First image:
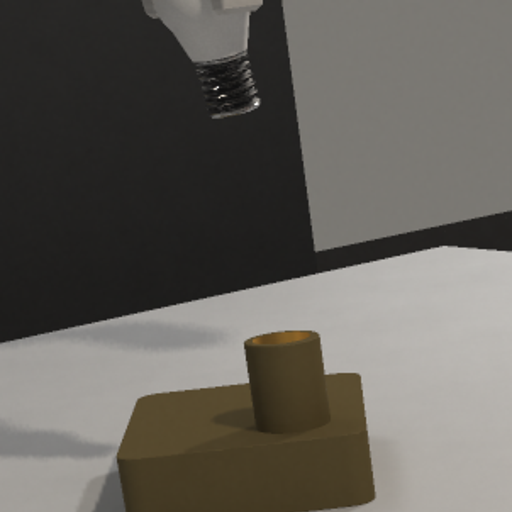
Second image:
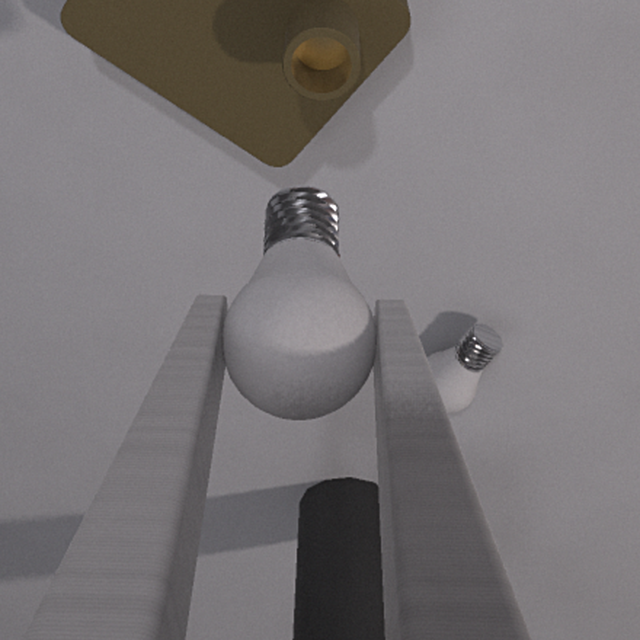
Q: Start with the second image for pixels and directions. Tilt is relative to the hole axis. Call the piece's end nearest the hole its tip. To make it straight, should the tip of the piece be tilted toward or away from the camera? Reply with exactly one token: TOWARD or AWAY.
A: AWAY
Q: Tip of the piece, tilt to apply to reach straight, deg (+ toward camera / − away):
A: -10°
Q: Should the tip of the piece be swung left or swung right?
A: It should be swung right.
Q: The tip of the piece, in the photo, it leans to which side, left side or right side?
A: left
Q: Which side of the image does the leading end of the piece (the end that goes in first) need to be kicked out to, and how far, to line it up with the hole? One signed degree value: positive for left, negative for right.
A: -2°
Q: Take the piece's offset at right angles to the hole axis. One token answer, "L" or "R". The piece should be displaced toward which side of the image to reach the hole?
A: R
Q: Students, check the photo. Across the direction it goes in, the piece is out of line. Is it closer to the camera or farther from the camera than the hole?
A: Farther
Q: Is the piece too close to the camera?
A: No.
